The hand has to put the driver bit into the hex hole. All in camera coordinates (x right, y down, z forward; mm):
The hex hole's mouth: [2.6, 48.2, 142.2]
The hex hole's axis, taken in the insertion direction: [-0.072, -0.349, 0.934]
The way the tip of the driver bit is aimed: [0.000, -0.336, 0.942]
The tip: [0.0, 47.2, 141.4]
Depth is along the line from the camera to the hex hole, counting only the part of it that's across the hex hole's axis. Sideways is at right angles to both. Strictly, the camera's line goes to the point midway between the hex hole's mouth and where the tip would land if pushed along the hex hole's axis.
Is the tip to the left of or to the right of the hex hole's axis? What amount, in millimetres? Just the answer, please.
3 mm left
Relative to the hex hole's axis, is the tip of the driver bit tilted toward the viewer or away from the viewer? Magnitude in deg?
1° away
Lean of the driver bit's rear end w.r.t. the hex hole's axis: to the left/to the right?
Left
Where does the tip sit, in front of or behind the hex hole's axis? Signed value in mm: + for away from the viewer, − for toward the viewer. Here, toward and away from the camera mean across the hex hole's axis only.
-1
